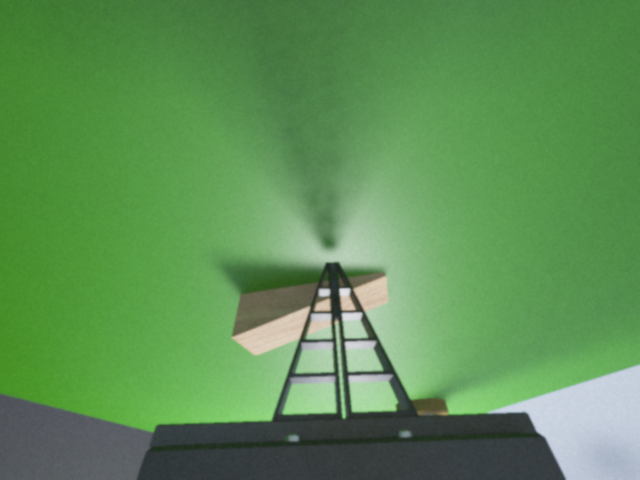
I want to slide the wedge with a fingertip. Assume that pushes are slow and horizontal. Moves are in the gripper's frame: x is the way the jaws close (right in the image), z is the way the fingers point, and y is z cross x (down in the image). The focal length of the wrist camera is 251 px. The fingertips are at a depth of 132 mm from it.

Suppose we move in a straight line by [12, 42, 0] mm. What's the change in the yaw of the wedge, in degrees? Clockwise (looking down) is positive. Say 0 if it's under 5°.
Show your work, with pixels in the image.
The push goes from [332, 264] to [347, 302].
In the image, it goes mostly down.
The center of mass is at [297, 312]. Projected to the push's height, it's at [297, 306].
The push's line passes right of the center of mass.
Pushing down, right of the center of mass, turns it clockwise.
Answer: 26
